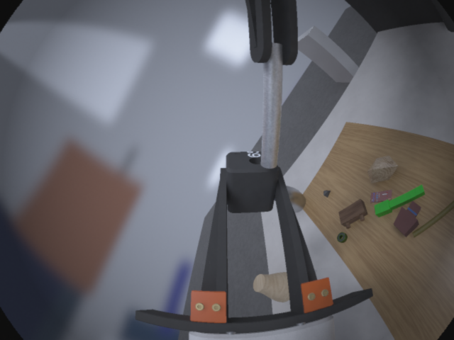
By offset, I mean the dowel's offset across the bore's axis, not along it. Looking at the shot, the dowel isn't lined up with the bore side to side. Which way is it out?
Right
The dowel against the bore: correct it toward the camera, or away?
away
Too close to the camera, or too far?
Too close.
